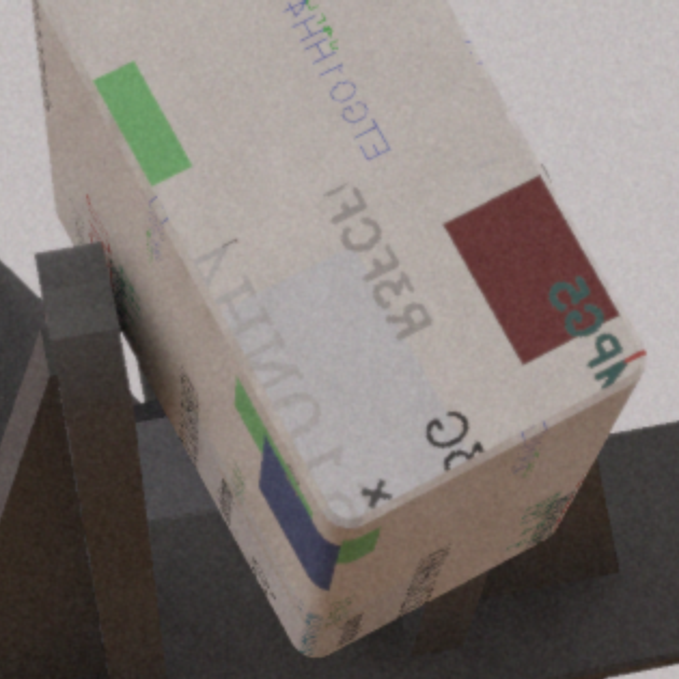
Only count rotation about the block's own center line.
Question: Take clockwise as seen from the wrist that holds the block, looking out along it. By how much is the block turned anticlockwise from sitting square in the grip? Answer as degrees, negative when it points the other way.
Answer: -17
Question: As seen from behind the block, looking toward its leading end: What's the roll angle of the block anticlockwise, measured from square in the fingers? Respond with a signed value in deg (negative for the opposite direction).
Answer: -17
